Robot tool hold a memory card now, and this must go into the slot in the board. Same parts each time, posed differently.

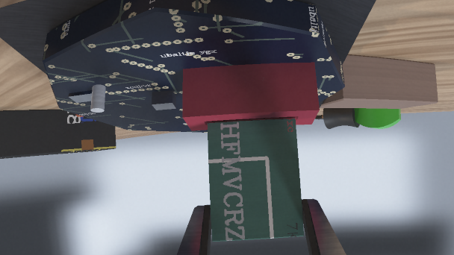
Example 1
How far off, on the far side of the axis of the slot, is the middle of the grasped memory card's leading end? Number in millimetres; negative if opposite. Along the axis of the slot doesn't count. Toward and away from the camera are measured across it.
0.0

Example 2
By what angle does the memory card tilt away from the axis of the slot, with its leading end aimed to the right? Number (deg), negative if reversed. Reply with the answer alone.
0.0

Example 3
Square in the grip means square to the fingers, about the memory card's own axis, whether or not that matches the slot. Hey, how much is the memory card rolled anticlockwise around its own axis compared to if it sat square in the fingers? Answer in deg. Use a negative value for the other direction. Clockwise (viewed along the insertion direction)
0.0

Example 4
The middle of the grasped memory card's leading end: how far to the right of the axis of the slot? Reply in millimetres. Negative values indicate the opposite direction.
0.0

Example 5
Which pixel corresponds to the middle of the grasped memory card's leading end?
(251, 121)

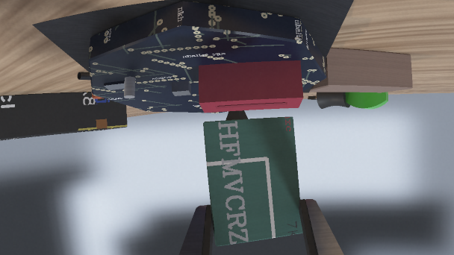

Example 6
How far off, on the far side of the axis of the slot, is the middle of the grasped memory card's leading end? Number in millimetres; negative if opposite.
-32.3

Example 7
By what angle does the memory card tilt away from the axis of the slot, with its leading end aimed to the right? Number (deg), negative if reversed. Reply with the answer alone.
-2.0

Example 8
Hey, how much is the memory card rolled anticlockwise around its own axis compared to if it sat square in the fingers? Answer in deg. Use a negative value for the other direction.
-15.1

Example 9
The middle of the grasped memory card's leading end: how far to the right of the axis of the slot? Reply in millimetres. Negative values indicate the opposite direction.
-1.0

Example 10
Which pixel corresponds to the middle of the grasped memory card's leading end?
(248, 119)

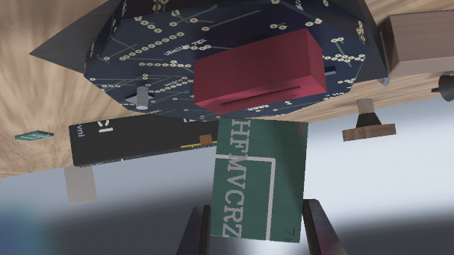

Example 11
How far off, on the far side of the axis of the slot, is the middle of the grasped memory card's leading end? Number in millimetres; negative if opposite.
-2.3

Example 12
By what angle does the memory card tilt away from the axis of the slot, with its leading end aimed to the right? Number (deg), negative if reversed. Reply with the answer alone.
8.0

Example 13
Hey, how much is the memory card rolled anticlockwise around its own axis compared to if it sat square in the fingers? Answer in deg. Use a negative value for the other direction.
6.5

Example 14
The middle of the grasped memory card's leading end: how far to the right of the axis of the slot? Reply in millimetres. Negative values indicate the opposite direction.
0.9

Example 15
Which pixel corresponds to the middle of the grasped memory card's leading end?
(263, 120)

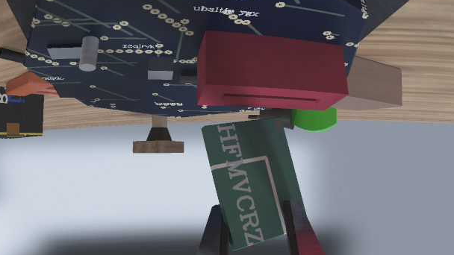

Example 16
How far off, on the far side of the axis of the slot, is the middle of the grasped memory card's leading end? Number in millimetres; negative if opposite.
9.2

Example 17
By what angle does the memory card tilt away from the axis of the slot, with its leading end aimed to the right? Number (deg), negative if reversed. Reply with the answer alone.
-11.0

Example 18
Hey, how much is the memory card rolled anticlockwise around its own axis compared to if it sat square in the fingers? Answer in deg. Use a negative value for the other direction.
-30.4

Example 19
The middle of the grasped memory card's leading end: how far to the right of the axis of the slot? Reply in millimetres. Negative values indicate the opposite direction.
-8.0

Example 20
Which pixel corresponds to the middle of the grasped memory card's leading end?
(242, 121)

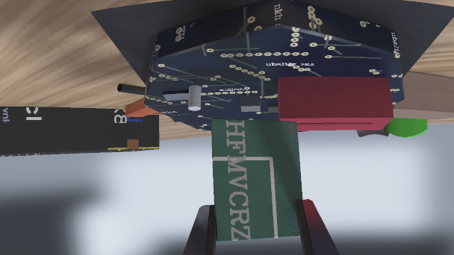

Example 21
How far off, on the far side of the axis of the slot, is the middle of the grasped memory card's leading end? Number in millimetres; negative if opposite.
-17.6

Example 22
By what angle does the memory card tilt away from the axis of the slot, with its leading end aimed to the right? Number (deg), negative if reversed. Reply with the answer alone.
-1.6

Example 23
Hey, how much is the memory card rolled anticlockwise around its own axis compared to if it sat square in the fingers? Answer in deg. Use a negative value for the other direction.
-17.0

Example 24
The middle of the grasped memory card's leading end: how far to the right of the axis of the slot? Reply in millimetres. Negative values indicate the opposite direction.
-23.5

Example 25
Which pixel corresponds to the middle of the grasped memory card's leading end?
(255, 120)

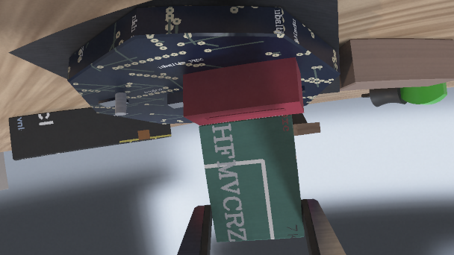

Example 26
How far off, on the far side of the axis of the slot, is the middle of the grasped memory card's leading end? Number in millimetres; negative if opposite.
-19.6

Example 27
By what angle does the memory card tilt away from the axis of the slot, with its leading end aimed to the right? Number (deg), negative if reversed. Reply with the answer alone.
-3.7

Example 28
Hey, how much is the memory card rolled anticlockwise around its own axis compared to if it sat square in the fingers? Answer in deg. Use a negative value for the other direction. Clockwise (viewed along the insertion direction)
11.1

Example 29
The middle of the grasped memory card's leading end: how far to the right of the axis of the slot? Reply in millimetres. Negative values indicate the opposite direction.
-0.3

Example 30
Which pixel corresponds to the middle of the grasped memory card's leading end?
(244, 119)

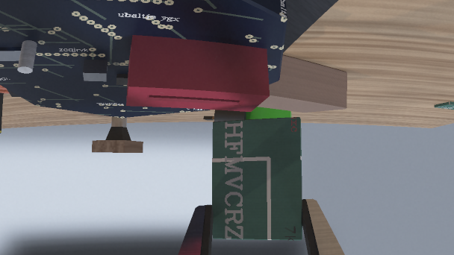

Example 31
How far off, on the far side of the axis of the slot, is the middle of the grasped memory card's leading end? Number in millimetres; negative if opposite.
5.0

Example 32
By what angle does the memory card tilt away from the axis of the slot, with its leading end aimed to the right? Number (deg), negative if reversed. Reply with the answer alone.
2.7

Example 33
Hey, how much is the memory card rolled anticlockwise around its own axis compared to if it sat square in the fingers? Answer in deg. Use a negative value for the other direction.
13.6

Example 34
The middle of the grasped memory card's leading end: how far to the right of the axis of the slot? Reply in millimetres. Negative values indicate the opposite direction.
15.7

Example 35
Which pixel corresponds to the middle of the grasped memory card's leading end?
(256, 119)
